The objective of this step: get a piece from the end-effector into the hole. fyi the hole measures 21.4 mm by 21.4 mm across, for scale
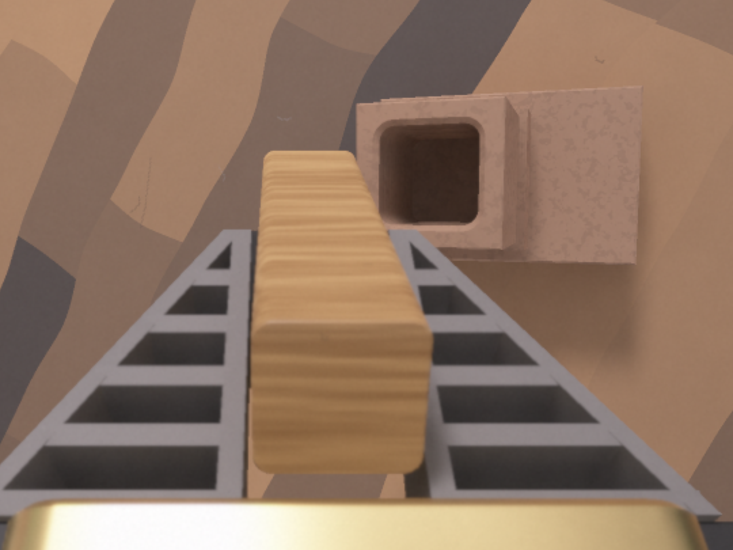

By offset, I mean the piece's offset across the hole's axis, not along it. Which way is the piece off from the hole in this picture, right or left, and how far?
Left, 24 mm
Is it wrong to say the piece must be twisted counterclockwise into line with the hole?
No
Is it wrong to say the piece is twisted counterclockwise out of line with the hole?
Yes
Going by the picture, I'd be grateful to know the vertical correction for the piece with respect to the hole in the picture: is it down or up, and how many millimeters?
Up, 4 mm
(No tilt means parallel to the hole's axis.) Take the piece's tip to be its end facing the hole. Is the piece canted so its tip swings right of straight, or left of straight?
Left
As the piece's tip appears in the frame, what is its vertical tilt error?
Tip tilted up
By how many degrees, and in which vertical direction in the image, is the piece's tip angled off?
16° up
